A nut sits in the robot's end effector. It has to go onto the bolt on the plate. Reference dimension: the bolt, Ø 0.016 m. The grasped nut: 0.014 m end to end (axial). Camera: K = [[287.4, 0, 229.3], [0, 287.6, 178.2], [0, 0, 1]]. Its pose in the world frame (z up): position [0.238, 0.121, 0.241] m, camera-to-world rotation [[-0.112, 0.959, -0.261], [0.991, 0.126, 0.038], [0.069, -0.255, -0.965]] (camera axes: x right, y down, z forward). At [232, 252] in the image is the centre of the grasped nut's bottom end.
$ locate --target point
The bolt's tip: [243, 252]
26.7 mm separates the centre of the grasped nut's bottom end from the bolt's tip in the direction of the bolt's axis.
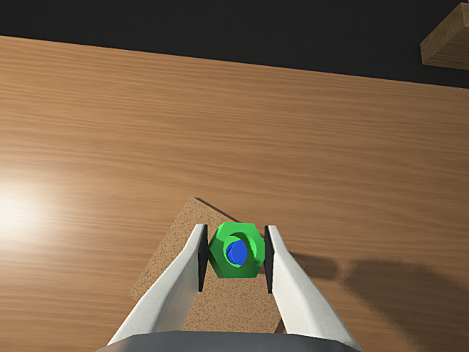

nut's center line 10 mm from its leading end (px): [237, 250]
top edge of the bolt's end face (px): [243, 240]
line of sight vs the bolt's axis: 6.6°
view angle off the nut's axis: 17.4°
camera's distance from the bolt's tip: 18.2 cm
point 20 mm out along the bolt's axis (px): [247, 252]
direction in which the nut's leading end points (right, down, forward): [-0.28, 0.33, 0.90]
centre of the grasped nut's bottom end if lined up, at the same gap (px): [249, 252]
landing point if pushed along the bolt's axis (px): [228, 252]
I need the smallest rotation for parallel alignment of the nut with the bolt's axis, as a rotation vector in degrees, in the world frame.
[12, 6, 0]
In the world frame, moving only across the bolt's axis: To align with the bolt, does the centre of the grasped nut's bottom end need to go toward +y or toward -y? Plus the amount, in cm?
+y, 0.9 cm
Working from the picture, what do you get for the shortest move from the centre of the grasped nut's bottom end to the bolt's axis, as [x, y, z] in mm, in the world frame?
[-1.1, 8.9, 0.0]
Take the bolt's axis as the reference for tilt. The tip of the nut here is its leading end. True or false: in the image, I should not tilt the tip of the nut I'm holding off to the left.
True
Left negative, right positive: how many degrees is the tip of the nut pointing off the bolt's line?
-12.2°
